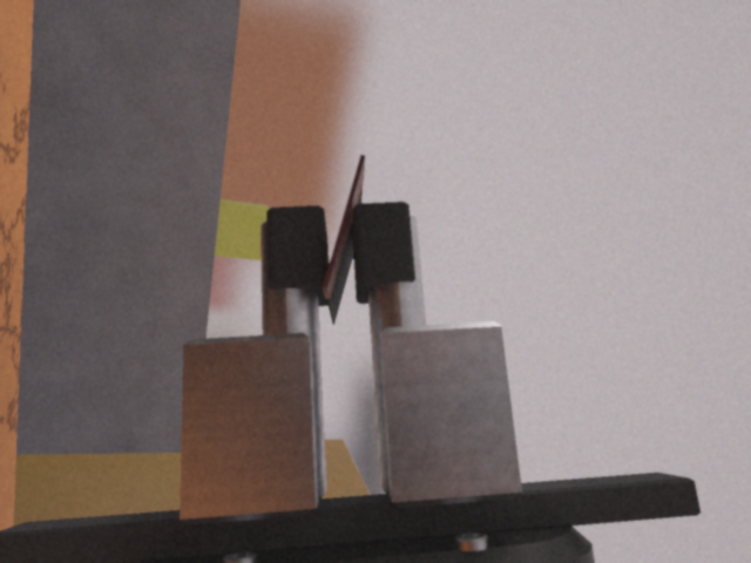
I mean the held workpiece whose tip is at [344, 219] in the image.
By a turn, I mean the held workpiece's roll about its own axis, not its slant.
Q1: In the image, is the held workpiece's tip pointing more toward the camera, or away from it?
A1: toward

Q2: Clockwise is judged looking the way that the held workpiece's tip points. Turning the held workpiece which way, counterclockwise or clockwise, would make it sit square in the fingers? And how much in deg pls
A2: 18 degrees clockwise
